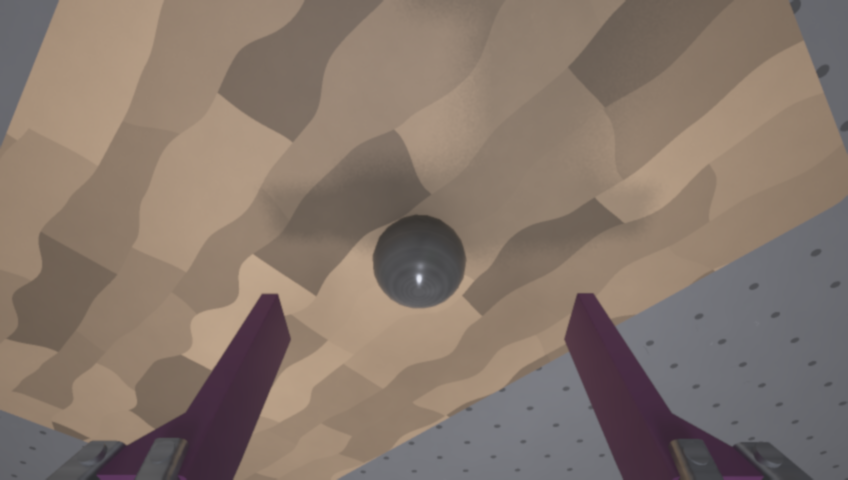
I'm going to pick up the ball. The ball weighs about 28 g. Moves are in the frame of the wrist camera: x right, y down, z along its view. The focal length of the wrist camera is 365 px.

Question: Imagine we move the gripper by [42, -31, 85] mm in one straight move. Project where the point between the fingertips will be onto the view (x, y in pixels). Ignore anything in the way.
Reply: [497, 233]

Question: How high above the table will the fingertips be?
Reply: -18 mm

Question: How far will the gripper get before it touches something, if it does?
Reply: About 60 mm
